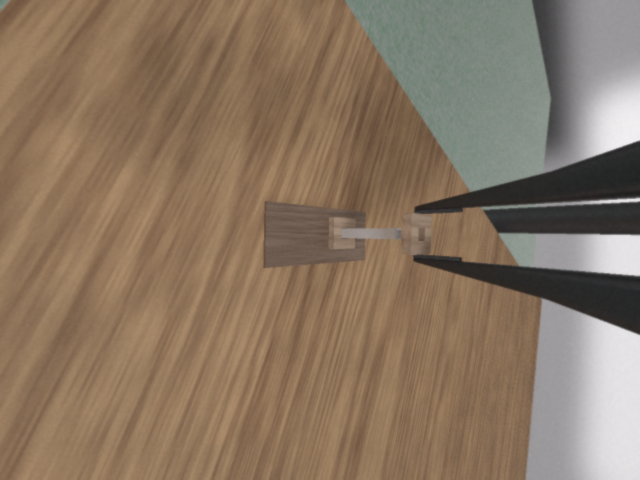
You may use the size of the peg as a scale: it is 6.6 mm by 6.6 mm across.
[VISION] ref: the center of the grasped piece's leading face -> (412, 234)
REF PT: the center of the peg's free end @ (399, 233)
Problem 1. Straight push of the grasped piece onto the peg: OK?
Yes. It's lined up and straight, so slide it straight on.
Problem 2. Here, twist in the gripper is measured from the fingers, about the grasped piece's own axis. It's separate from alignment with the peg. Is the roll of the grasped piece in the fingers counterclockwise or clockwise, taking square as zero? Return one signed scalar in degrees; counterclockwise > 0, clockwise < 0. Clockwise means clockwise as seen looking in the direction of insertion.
0.0
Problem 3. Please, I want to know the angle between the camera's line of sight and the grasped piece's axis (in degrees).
61.4°
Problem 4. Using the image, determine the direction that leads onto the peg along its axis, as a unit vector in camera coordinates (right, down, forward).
[-0.66, -0.02, 0.75]
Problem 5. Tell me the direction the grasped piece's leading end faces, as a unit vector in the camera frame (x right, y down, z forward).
[-0.66, -0.02, 0.75]
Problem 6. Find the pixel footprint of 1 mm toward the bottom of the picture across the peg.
1.7
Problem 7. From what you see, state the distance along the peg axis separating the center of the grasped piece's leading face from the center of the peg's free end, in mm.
8 mm
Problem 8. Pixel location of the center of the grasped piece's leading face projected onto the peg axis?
(412, 234)
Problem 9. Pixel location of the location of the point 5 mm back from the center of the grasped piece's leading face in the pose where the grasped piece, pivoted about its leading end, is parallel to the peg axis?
(420, 234)
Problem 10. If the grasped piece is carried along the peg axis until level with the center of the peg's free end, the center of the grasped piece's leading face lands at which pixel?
(399, 233)
